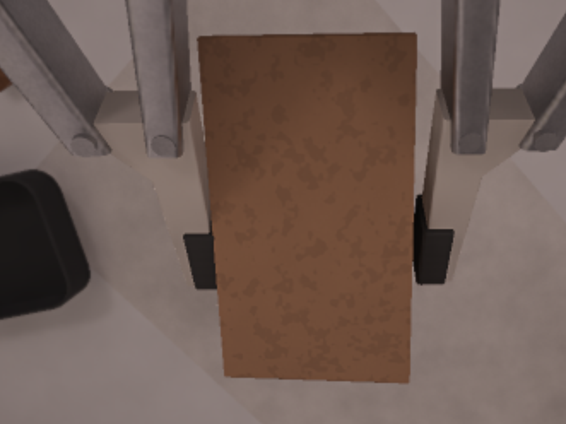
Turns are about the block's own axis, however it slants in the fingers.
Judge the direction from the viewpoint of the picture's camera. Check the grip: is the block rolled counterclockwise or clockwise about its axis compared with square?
clockwise
